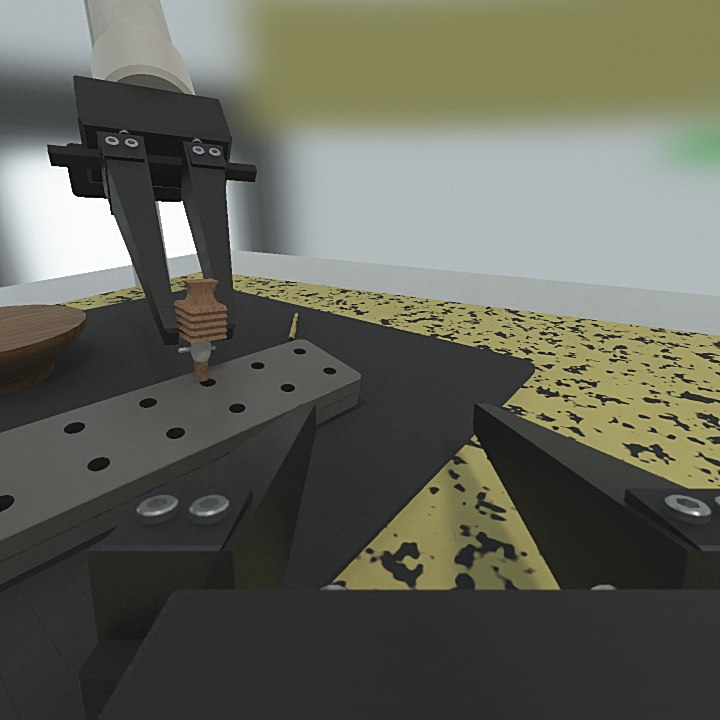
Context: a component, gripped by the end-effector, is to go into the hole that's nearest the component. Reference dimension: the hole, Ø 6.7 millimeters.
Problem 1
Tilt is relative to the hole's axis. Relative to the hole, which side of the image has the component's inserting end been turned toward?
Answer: Left
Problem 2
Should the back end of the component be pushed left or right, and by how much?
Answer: Left, 3°
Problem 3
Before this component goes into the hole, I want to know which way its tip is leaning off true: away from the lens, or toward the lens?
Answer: Toward the lens
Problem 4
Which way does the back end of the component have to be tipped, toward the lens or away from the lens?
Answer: Toward the lens
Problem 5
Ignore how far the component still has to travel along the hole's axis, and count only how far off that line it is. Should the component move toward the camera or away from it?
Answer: toward
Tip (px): (201, 378)
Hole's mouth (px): (208, 382)
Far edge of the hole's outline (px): (207, 378)
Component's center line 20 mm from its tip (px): (200, 336)
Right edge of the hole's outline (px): (215, 382)
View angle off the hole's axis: 57 degrees
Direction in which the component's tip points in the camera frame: [-0.12, 0.93, 0.35]
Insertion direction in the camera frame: [-0.13, 0.86, 0.49]
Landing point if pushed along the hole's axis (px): (201, 380)
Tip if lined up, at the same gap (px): (207, 381)
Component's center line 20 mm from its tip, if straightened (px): (198, 339)
